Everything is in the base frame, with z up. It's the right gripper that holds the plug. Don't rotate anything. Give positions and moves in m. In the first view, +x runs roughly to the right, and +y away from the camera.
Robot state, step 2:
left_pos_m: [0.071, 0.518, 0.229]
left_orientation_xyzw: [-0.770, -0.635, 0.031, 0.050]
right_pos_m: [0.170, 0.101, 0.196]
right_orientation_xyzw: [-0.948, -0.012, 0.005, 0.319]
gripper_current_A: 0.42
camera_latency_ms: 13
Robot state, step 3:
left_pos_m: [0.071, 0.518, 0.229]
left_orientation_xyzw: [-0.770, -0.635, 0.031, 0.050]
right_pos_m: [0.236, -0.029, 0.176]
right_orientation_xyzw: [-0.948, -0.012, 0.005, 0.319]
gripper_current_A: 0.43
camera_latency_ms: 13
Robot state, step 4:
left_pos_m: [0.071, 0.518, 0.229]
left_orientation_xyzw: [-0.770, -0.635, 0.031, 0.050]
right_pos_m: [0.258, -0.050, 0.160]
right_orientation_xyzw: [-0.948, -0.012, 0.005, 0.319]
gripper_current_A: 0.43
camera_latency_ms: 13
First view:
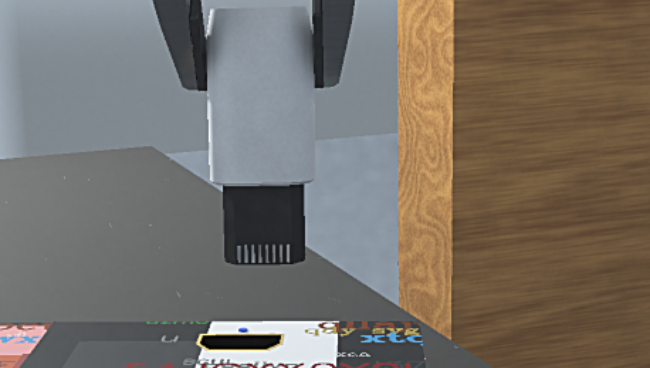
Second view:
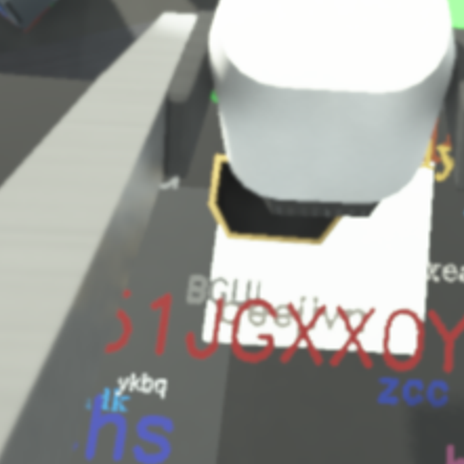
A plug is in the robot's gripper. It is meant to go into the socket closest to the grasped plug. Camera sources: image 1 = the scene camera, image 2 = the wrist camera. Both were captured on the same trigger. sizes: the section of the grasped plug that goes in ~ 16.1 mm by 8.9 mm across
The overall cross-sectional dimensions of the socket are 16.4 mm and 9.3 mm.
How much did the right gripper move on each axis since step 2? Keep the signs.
[0.088, -0.151, -0.036]
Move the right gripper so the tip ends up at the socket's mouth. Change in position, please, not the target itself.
[-0.006, 0.000, -0.017]
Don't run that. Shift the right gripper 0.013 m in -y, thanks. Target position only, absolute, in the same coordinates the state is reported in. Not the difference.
[0.258, -0.063, 0.160]
